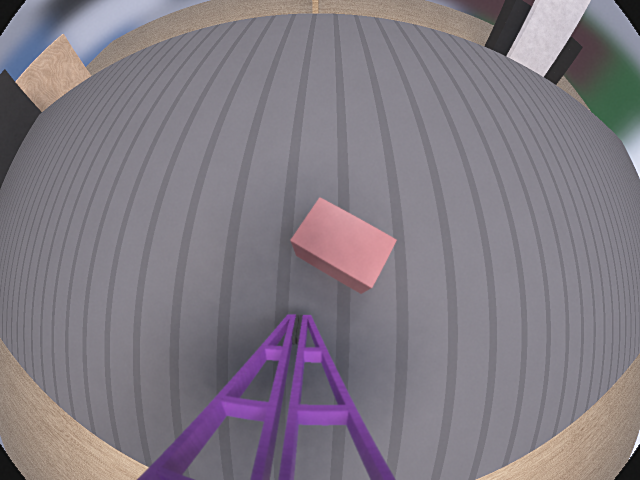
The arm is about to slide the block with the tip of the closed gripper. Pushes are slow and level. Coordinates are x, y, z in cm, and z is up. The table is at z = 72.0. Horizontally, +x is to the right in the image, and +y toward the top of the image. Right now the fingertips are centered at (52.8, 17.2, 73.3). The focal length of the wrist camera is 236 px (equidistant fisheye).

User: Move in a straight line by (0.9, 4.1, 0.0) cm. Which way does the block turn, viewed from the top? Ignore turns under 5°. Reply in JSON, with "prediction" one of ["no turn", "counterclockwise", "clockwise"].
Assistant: {"prediction": "clockwise"}
